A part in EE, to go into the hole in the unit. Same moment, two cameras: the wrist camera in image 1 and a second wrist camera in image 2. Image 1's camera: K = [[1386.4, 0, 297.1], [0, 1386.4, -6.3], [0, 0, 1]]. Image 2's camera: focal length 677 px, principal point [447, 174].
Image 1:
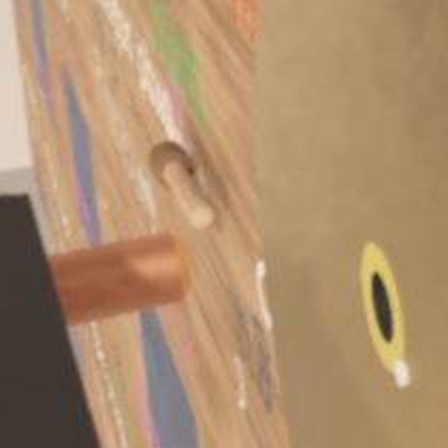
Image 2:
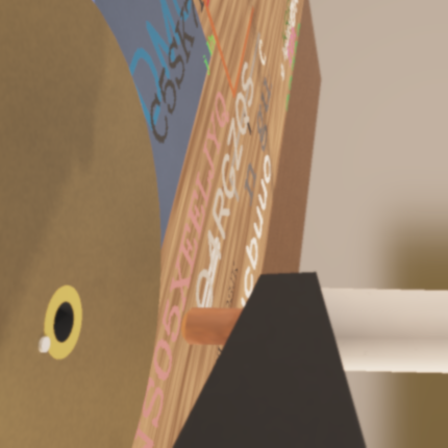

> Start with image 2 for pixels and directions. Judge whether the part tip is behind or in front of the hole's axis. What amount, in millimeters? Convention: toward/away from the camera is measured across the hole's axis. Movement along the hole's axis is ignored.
behind, 6.0 mm
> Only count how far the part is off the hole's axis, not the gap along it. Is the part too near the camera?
No
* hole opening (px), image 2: [63, 321]
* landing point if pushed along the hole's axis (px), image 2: [83, 326]
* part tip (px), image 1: [184, 264]
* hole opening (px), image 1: [382, 307]
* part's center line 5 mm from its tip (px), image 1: [120, 277]
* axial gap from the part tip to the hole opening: 15.1 mm
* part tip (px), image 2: [186, 325]
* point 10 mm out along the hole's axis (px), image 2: [136, 321]
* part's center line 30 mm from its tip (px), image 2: [385, 329]
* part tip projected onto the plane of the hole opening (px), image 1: [371, 231]
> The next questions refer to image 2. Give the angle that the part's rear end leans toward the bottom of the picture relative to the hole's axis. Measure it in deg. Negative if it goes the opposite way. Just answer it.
+1.7
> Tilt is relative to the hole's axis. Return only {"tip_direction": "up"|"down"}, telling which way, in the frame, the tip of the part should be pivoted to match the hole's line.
{"tip_direction": "down"}
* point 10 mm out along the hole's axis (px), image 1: [260, 330]
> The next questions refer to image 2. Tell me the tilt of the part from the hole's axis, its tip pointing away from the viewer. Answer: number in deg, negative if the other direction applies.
+1.8
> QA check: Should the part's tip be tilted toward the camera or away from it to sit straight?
The tip should be tilted 1.8° toward the camera.
